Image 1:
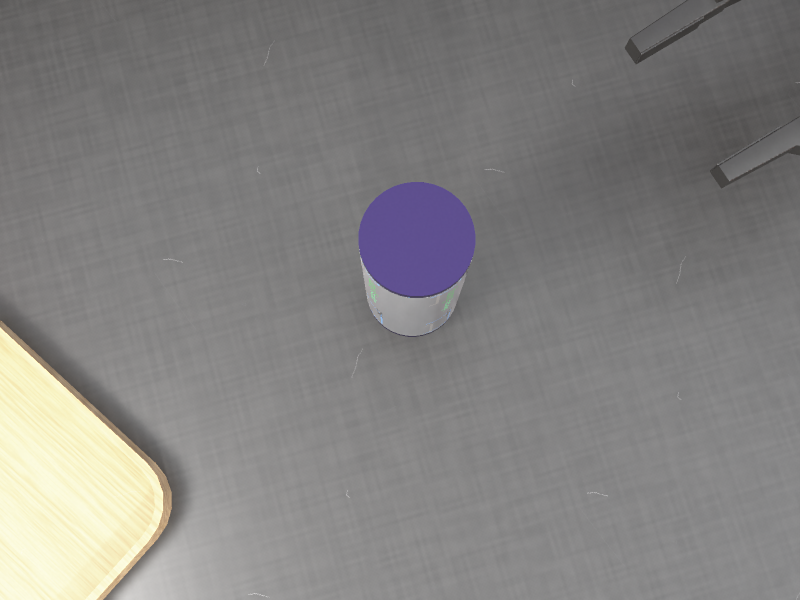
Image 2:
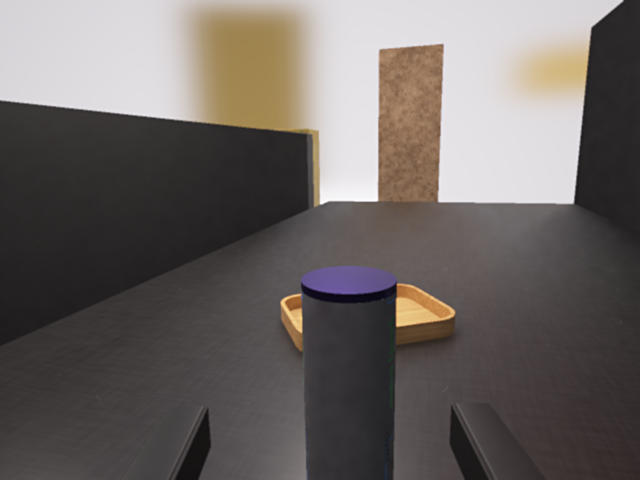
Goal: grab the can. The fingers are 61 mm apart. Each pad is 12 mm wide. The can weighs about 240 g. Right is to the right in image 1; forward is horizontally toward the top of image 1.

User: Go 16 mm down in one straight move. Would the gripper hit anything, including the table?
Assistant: No.
